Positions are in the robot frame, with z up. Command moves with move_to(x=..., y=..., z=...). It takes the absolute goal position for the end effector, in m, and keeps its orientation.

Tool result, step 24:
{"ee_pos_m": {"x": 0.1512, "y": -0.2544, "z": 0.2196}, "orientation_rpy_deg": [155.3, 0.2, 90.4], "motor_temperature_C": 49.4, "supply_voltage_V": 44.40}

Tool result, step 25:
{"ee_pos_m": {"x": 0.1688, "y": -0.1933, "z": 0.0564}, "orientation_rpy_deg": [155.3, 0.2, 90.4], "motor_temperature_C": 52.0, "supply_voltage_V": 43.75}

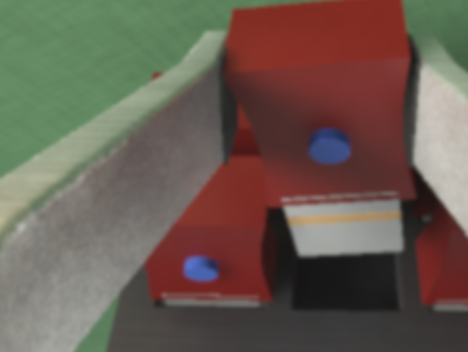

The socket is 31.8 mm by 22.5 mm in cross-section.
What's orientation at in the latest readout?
[155.3, 0.2, 90.4]
